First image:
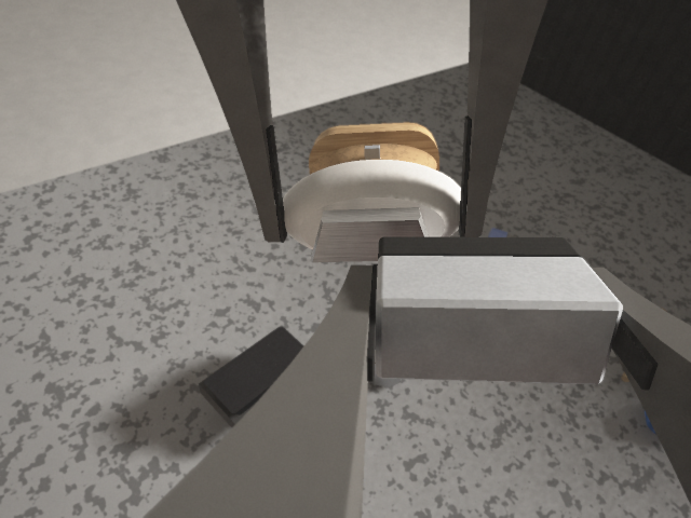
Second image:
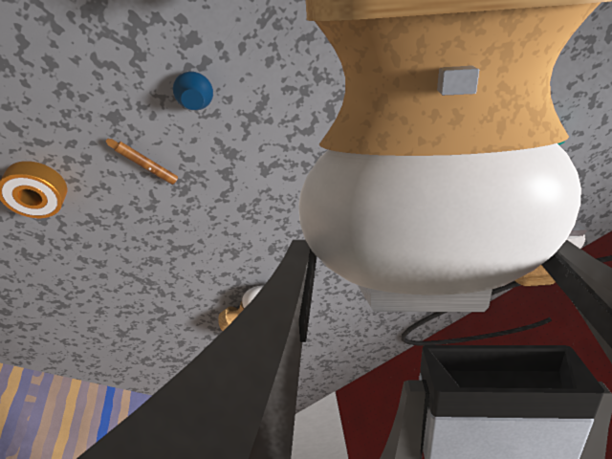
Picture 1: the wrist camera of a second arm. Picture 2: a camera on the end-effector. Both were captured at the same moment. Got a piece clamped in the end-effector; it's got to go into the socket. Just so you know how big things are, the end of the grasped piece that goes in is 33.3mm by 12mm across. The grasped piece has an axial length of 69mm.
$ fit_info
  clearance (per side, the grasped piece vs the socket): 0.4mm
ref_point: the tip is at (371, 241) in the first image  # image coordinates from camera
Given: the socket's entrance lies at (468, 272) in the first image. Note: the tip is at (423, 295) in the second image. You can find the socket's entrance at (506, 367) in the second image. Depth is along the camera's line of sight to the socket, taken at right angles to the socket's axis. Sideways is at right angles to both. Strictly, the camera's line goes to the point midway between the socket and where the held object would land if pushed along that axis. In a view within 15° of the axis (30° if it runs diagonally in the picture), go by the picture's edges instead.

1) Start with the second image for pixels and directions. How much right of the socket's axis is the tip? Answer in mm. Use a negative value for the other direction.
-20.6

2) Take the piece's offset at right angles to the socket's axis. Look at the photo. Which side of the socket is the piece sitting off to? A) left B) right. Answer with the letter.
A
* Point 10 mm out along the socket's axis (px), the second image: (513, 335)

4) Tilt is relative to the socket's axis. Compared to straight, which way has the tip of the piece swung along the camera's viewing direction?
Away from the camera

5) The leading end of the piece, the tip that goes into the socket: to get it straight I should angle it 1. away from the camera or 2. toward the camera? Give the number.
2
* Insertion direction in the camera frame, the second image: [0.05, 0.89, 0.45]
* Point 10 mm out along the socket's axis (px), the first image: (462, 253)
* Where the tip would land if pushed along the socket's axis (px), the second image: (417, 362)
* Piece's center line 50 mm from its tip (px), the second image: (446, 64)
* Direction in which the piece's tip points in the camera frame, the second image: [0.07, 0.86, 0.51]
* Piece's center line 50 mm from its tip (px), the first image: (373, 176)
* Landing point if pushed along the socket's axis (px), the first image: (368, 278)

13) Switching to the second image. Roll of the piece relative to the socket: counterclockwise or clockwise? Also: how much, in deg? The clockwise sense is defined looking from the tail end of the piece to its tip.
Clockwise, 2°
